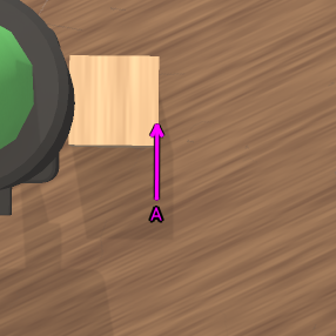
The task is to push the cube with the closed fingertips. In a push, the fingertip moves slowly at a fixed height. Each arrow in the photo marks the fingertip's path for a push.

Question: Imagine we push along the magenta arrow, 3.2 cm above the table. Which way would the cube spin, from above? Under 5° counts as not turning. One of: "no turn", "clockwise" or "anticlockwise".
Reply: anticlockwise
